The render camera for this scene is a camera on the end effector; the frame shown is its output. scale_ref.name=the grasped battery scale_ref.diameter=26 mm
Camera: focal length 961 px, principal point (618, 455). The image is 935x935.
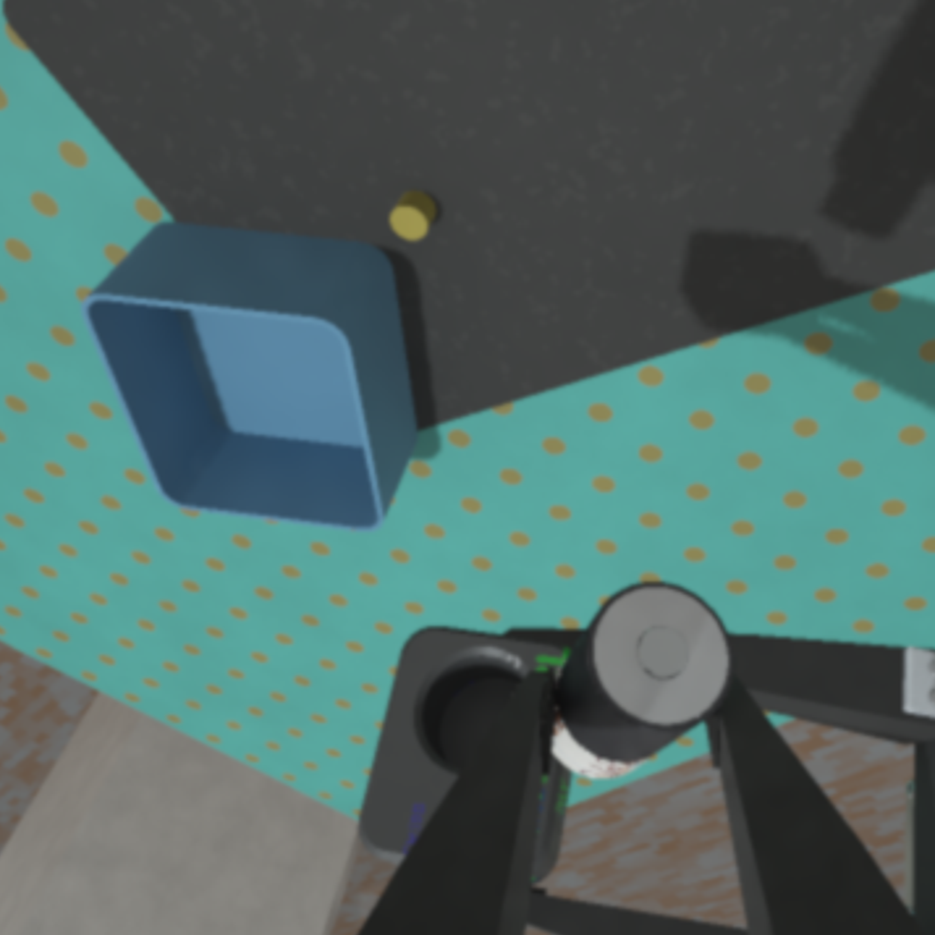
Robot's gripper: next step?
Swing the grasped battery's tail end 14.2° to the left, pivoting on its tip. Move the grasped battery 29.0 mm to the left and 4.3 mm toward the top of the picture. Then push it straight in.
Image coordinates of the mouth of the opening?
(477, 709)
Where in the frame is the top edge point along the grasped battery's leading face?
(601, 655)
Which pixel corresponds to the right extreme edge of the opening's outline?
(534, 709)
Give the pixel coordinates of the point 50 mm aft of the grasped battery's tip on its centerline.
(661, 653)
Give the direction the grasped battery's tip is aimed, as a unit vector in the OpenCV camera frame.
[-0.22, 0.44, 0.87]
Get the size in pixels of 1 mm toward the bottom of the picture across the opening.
4.4
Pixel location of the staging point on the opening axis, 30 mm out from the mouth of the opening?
(454, 678)
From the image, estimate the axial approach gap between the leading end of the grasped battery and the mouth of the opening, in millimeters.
14.2 mm
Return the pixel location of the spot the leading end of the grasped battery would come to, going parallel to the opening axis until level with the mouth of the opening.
(603, 728)
